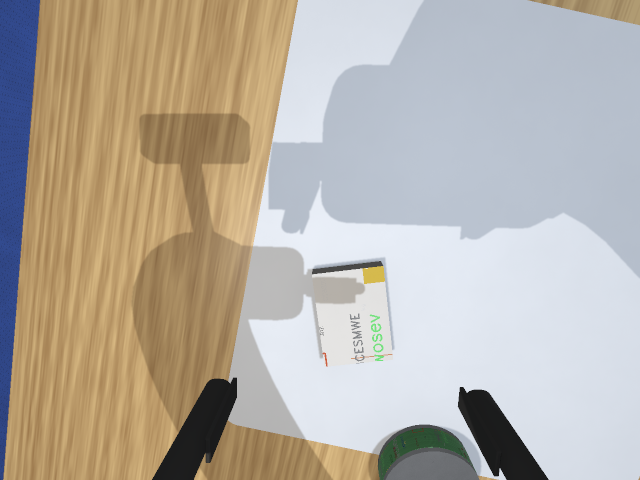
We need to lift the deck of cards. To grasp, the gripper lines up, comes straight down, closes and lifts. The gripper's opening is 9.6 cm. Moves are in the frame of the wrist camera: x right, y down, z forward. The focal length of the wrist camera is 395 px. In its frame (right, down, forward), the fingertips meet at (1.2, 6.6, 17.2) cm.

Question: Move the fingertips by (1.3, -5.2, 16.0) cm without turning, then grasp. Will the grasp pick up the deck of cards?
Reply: No.

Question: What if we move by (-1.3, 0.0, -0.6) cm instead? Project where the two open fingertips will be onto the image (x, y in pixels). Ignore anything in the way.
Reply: (203, 391) and (432, 401)

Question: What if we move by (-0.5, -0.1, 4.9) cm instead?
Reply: (246, 352) and (418, 359)

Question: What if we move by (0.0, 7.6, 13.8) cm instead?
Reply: (273, 418) and (396, 424)

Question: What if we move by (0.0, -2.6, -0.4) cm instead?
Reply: (235, 330) and (462, 339)

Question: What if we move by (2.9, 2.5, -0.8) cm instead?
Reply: (302, 454) and (535, 465)

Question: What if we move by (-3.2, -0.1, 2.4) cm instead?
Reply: (183, 367) and (376, 375)

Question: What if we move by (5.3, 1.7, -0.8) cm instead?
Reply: (361, 435) and (596, 446)

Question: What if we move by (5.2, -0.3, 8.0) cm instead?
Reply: (345, 335) and (497, 341)
